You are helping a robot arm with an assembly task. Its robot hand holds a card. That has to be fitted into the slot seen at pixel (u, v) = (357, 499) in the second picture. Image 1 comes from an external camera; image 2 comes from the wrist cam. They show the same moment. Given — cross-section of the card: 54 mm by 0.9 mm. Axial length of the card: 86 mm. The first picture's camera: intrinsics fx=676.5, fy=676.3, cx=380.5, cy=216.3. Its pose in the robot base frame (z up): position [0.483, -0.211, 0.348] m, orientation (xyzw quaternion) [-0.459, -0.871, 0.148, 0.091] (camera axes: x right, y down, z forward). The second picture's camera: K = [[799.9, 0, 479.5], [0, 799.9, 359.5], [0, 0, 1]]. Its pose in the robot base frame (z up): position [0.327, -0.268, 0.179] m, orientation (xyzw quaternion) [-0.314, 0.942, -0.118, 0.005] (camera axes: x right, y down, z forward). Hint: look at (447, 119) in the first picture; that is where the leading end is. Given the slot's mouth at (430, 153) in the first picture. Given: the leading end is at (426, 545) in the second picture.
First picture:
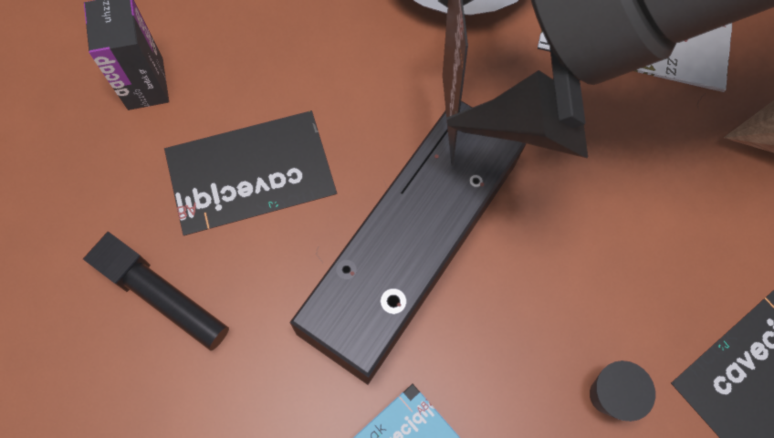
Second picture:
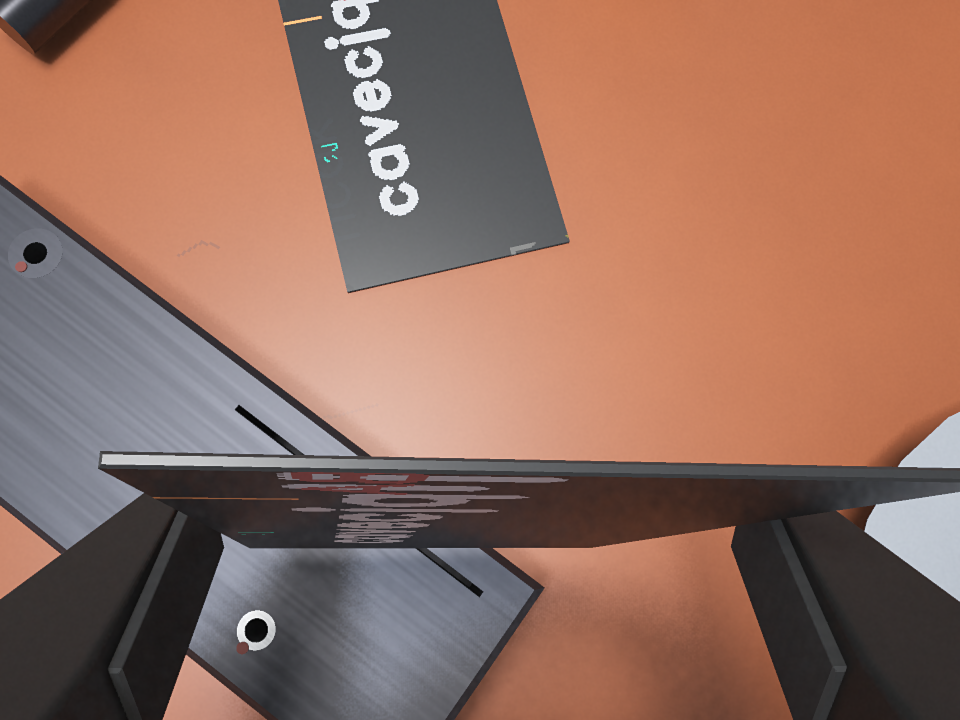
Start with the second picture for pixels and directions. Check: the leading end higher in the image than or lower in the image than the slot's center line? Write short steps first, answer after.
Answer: Leading end at (426, 545), slot at (357, 499)
Gap along the axis ≈ 12.9 mm
Pushed straight in, it lands at (426, 545)
Its miss has a component of 46.0 px down in the image
Scale that way ≈ 5.84 px/mm
Offset = 46.0 / 5.84 = 7.9 mm
=> Lower
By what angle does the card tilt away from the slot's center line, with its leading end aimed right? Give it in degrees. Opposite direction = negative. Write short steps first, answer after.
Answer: Leading end at (426, 545)
50 mm back along its center line: (486, 519)
If it were straight, that would be at (425, 545)
The difference has a component of 60.5 px right
At about 10.16 px/mm, that's 60.5 / 10.16 = 6.0 mm
Its back end leans asin(6.0 / 50) = 7° that way, so its leading end points left
=> -7
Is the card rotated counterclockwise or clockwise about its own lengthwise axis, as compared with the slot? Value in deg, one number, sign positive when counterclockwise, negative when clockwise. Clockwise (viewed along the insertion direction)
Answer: 37
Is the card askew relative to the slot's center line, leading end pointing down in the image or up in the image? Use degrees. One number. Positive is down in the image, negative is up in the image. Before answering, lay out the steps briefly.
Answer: Leading end at (426, 545)
50 mm back along its center line: (486, 519)
If it were straight, that would be at (425, 545)
The difference has a component of 25.5 px up in the image
At about 10.39 px/mm, that's 25.5 / 10.39 = 2.5 mm
Its back end leans asin(2.5 / 50) = 3° that way, so its leading end points down in the image
=> 3
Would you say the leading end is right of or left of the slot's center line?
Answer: Right
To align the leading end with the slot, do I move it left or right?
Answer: Left
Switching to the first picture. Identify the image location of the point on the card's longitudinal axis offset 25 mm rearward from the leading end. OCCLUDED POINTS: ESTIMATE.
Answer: (450, 88)
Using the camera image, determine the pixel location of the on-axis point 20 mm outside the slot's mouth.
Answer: (434, 135)
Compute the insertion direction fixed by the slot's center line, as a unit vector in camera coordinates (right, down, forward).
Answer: [-0.02, 0.34, 0.94]
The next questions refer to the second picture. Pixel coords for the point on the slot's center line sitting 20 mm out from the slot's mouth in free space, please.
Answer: (345, 491)
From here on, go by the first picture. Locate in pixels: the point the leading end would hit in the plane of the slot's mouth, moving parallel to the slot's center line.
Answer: (444, 131)
